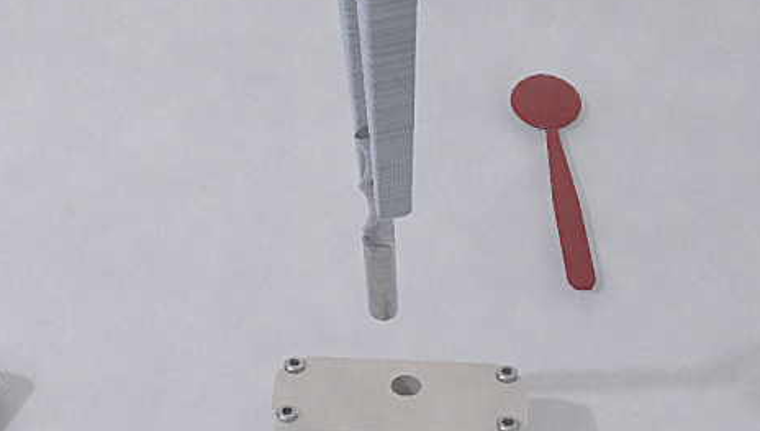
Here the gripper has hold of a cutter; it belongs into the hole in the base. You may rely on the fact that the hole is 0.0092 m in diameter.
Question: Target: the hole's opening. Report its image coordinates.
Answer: (406, 385)
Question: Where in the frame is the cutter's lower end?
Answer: (383, 309)
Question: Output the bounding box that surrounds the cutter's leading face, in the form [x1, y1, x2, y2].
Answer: [371, 298, 395, 319]
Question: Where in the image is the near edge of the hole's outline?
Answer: (406, 396)
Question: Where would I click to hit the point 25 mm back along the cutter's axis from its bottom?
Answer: (380, 267)
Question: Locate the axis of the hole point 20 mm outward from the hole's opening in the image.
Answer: (404, 335)
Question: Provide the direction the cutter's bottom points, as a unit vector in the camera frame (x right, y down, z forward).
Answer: [0.20, 0.57, 0.80]
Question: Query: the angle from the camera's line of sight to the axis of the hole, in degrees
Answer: 47 deg
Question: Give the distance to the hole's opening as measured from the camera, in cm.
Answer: 46.1 cm
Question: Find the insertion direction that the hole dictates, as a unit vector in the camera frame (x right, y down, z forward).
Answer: [0.14, 0.83, 0.53]
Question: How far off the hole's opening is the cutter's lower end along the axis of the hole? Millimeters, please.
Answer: 25 mm
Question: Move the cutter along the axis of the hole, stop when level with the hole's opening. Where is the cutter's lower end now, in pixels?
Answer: (385, 372)
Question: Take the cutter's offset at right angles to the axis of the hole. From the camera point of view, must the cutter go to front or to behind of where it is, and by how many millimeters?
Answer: To front, 6 mm
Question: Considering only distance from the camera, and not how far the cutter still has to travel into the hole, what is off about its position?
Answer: It is too far from the camera
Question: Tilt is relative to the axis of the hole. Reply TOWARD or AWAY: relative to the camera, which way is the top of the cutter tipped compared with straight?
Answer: TOWARD
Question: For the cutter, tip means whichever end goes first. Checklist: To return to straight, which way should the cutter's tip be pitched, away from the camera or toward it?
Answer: The tip should be pitched 22° toward the camera.
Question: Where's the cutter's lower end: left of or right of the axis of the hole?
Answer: left
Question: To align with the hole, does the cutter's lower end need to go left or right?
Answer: right
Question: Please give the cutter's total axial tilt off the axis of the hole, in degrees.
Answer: 22 deg
